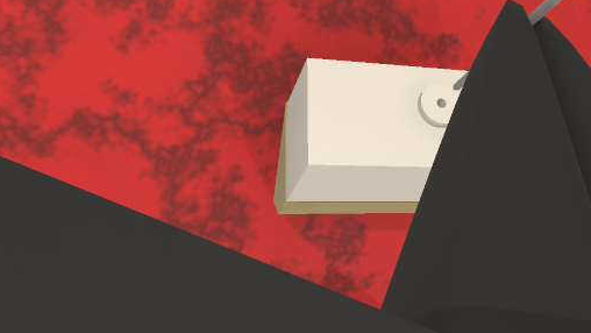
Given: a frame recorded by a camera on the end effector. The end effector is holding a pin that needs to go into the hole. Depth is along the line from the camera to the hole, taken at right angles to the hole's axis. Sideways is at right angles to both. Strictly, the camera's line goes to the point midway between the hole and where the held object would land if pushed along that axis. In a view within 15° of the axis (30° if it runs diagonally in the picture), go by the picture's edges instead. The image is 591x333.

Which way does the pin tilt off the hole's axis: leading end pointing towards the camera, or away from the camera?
away

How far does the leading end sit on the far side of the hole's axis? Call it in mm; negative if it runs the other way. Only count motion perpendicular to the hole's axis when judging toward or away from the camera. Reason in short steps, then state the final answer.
Leading end at [453, 89], hole at [441, 103]
Gap along the axis ≈ 9.3 mm
Pushed straight in, it lands at [441, 104]
Its miss has a component of 1.4 px towards the camera
Scale that way ≈ 3.04 px/mm
Offset = 1.4 / 3.04 = 0.5 mm
So: -0.5

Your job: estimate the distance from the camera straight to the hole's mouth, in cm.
19.3 cm

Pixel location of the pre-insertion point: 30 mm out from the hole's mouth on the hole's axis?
[485, 50]

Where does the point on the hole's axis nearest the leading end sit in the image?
[454, 88]
